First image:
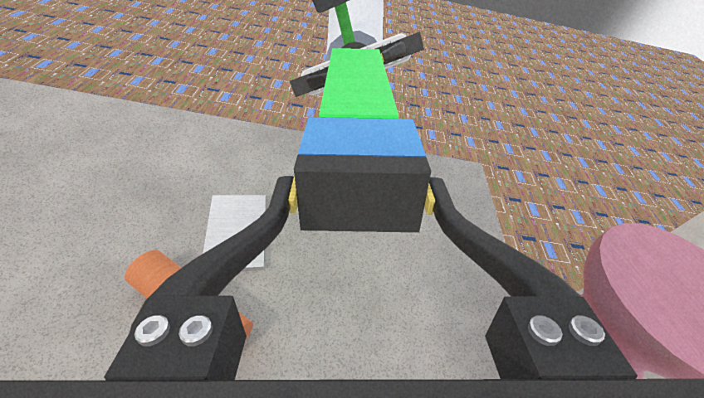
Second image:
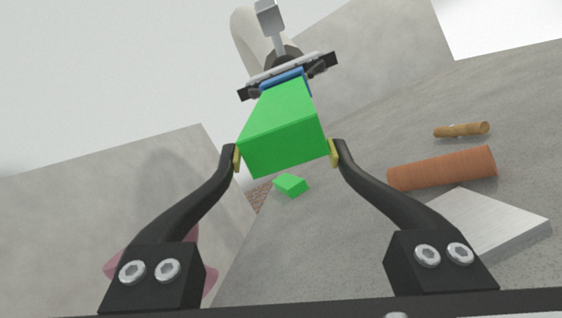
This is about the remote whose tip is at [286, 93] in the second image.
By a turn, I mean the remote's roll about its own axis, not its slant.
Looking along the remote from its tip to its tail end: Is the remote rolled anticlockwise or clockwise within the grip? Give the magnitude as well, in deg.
Clockwise, 20°
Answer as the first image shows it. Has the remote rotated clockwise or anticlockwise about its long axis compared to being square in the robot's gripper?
Clockwise
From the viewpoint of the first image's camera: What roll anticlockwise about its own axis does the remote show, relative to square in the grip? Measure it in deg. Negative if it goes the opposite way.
-20
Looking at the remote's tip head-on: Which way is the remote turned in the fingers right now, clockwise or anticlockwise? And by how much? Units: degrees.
Clockwise, 20°
